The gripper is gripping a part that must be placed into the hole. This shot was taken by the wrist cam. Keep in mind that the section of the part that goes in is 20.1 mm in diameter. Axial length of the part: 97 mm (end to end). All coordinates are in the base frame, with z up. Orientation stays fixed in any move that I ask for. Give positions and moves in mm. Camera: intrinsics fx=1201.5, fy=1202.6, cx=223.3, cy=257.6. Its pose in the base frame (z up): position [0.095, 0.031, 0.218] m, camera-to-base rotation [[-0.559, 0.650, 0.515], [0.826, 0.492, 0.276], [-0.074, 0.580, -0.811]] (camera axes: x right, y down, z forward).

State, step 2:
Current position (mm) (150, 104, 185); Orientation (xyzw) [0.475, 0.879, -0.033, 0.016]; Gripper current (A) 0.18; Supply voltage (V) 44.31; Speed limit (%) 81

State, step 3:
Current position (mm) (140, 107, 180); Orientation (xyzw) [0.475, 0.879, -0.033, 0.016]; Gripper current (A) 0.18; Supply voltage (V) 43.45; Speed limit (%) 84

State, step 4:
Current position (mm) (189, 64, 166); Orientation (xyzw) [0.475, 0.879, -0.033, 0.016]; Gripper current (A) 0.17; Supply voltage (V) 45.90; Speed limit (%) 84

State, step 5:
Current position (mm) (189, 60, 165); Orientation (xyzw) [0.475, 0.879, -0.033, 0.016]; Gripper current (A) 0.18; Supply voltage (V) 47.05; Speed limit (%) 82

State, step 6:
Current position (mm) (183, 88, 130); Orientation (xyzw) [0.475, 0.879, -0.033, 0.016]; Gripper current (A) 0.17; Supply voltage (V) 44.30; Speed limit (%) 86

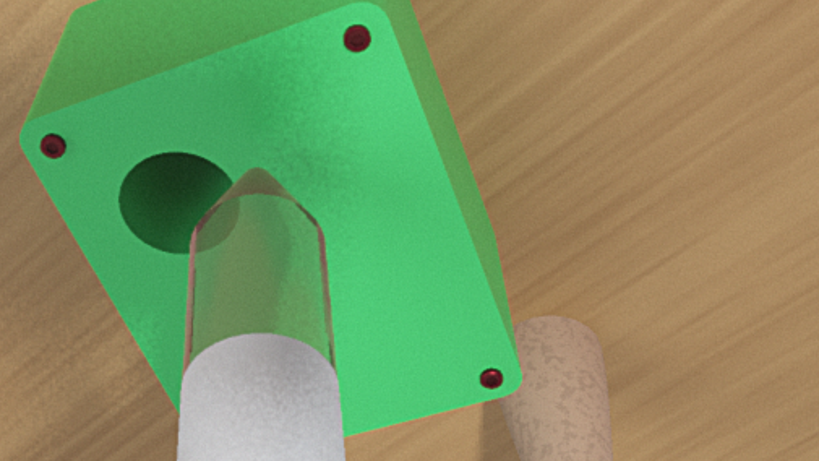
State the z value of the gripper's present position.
130
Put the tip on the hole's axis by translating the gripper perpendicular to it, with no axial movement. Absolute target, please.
(200, 83, 130)
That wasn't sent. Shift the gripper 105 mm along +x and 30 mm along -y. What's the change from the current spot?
(105, -30, 0)
